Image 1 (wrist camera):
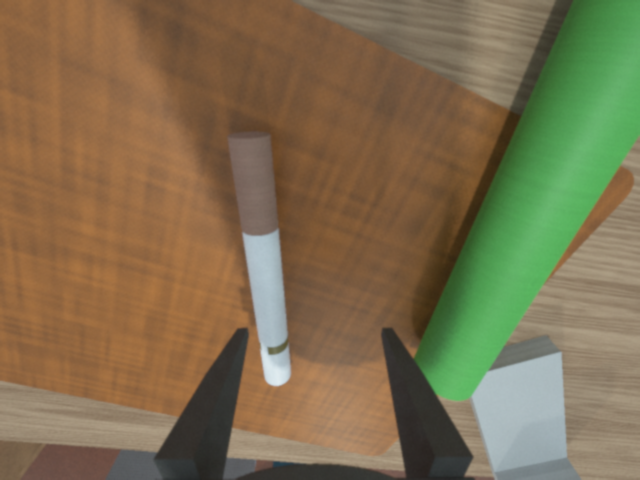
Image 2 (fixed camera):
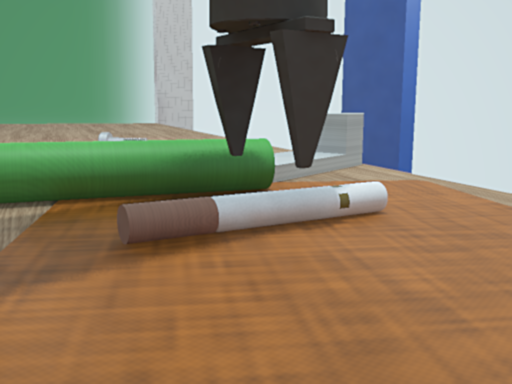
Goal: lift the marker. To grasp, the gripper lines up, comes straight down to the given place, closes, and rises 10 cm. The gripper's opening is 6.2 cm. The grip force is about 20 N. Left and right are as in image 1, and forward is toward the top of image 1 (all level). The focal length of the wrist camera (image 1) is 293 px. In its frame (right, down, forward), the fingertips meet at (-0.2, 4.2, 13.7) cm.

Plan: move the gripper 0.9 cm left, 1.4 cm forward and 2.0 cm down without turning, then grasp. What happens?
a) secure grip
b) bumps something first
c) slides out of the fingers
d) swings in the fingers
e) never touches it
a

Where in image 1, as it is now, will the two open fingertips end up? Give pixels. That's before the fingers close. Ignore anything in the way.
(234, 281) and (358, 282)

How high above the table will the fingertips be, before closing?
0.8 cm

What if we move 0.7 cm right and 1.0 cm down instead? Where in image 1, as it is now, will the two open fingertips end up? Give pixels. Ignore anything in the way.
(267, 315) and (392, 315)

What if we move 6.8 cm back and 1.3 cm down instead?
(265, 395) and (366, 395)

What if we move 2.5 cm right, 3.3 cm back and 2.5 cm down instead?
(306, 339) and (410, 339)
